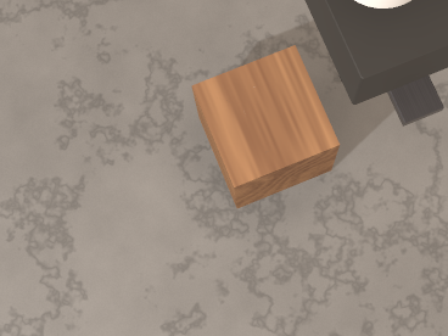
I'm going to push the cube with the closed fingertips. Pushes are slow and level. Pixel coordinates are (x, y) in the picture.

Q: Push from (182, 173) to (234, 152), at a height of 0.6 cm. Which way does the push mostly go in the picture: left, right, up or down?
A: right

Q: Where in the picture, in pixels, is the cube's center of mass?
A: (264, 130)

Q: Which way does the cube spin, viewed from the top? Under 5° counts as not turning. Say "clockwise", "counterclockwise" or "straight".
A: straight
